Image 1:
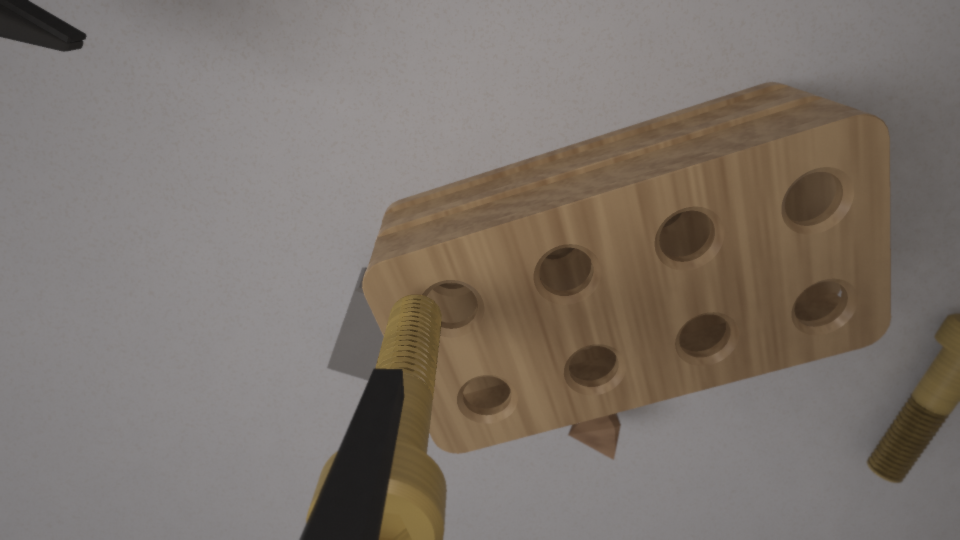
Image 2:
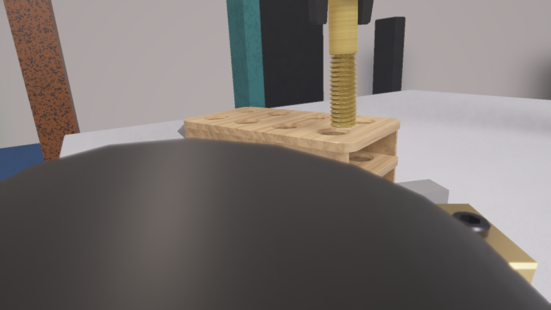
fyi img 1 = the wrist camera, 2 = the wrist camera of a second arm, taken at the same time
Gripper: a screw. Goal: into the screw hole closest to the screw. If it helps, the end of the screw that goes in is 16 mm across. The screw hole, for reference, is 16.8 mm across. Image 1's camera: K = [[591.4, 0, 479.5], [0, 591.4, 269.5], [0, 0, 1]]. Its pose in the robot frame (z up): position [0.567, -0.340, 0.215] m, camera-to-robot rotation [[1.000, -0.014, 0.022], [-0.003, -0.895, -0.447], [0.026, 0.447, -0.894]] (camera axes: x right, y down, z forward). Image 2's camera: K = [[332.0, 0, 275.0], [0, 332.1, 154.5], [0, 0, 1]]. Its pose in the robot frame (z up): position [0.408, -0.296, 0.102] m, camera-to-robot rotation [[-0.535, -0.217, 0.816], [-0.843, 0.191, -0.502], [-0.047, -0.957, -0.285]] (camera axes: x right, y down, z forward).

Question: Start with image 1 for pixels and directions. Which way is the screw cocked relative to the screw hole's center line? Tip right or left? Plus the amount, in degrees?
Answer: right, 1°
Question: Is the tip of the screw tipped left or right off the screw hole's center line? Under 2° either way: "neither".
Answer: neither
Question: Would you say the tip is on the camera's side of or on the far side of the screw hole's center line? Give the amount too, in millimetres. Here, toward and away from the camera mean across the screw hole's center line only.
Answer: camera's side, 0.1 mm
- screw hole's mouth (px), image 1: x=451, y=309
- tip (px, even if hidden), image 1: x=416, y=316
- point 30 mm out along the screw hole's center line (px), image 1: x=449, y=366
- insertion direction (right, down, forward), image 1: [-0.03, -0.45, 0.89]
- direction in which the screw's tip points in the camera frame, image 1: [-0.01, -0.41, 0.91]
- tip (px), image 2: x=343, y=124
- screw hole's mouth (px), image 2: x=333, y=131
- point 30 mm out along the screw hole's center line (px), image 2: x=333, y=82
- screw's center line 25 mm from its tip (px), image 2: x=343, y=82
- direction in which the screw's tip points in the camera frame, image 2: [0.07, 0.94, 0.32]
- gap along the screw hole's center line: 5.9 mm
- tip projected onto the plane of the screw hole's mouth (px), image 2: x=343, y=134
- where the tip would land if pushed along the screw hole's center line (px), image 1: x=417, y=306
